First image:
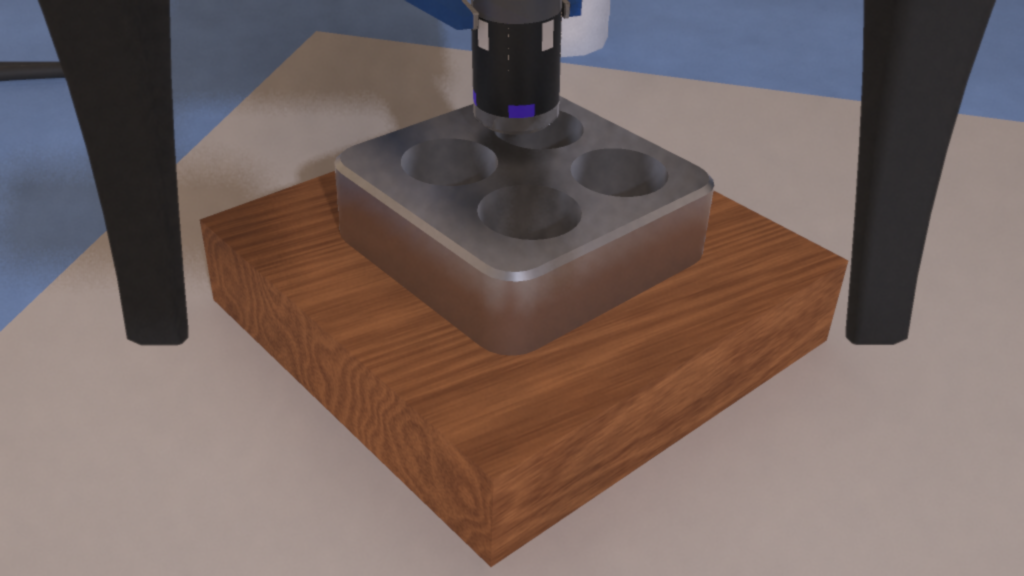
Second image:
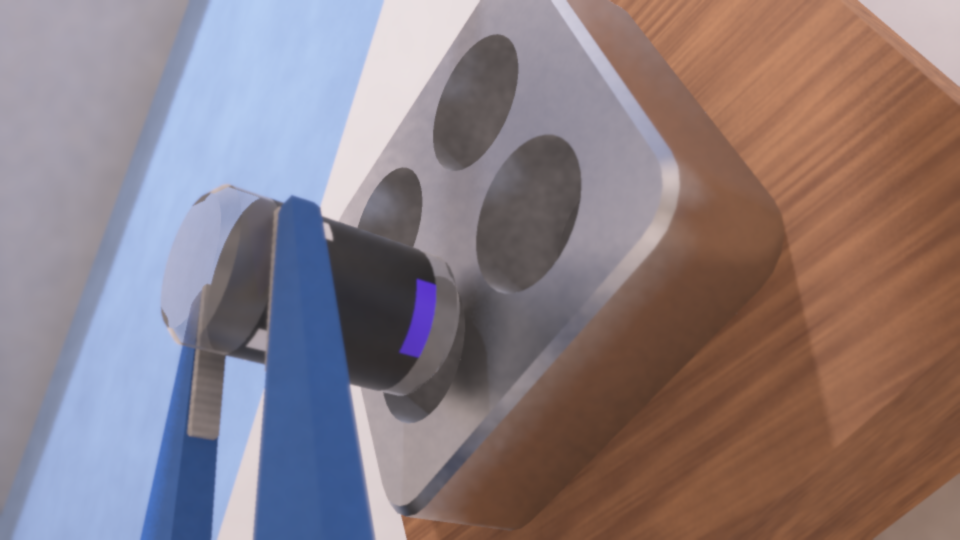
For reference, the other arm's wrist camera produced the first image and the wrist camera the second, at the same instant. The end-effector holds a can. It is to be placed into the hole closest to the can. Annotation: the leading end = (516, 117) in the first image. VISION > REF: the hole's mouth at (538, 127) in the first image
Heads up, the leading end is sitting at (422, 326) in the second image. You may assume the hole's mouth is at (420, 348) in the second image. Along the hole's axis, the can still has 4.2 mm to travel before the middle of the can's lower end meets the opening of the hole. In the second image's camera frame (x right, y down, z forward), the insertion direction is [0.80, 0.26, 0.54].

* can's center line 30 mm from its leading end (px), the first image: (516, 15)
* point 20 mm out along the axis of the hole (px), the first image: (541, 62)
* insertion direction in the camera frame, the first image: [-0.03, 0.81, 0.59]
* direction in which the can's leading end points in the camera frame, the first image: [0.00, 0.80, 0.60]
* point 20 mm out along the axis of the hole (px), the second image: (318, 322)
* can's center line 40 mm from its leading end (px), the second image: (194, 261)
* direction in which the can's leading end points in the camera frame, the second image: [0.78, 0.27, 0.57]
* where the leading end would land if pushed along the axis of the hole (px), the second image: (443, 332)
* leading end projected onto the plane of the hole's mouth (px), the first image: (515, 131)
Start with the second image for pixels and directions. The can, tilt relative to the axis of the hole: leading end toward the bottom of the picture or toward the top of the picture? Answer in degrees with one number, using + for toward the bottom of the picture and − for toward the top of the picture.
1
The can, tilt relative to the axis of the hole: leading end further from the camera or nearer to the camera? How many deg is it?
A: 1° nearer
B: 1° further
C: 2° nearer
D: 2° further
D
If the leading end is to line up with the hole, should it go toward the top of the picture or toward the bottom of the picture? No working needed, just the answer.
down
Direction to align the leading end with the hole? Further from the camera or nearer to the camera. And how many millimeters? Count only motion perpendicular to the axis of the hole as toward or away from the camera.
further, 5.9 mm
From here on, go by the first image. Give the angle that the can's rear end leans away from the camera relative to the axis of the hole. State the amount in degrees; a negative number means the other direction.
-1
